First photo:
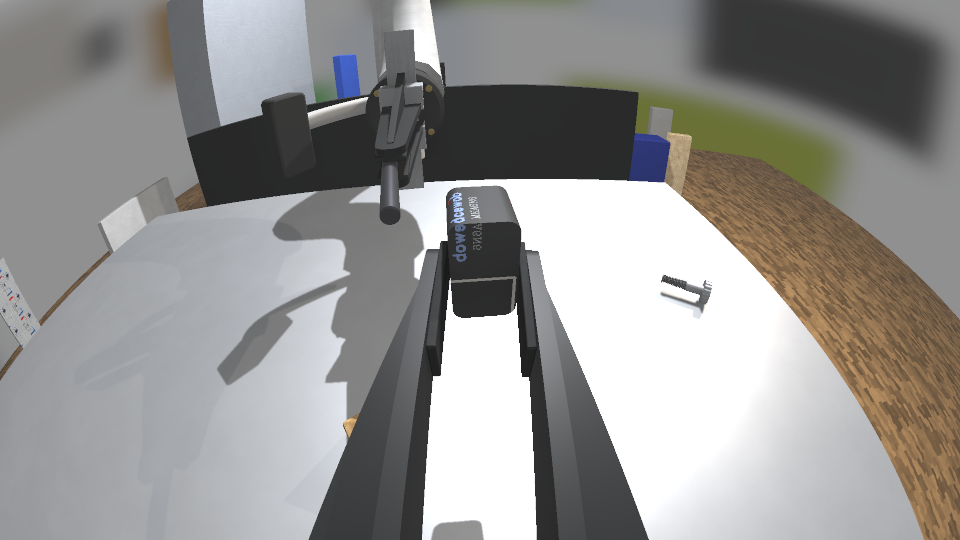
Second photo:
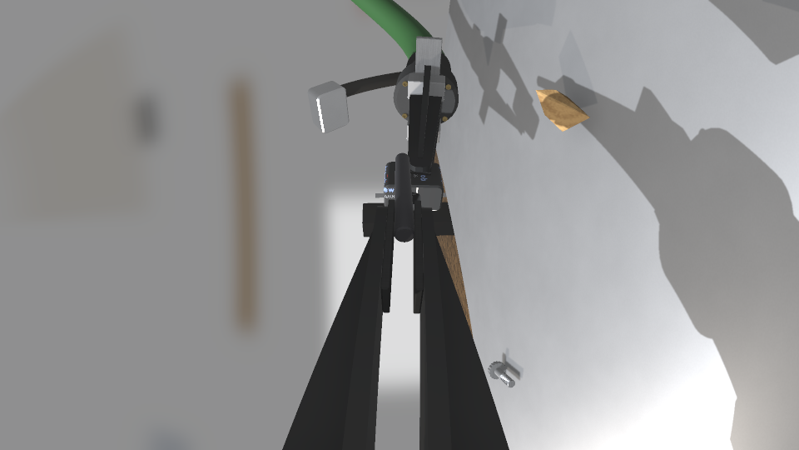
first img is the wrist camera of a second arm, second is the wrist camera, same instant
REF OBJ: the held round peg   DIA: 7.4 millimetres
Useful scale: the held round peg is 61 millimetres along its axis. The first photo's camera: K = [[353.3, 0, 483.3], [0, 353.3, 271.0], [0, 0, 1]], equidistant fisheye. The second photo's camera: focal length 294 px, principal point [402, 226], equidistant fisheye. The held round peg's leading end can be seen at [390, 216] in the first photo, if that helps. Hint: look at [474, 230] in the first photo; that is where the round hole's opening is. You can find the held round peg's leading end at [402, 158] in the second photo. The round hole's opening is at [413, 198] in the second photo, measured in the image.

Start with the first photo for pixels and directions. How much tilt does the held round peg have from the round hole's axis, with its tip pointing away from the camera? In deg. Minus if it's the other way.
-1

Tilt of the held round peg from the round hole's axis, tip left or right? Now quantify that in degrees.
7 degrees right

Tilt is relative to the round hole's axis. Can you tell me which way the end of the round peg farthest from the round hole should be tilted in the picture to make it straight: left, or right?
Right

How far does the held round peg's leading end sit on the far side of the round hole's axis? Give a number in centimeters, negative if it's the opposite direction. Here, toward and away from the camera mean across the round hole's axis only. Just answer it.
-0.38

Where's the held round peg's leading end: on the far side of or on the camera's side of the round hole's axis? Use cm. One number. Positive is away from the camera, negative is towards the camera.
-0.38
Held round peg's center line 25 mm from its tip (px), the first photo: [389, 187]
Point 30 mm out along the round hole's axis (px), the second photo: [414, 236]
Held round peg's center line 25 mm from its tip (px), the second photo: [403, 182]
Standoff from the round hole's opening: 0.17 cm
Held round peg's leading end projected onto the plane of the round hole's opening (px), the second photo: [402, 157]
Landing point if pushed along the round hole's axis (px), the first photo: [389, 218]

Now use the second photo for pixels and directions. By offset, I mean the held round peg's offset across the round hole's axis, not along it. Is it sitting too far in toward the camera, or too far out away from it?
Too far in toward the camera

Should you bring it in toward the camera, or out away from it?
Out away from it
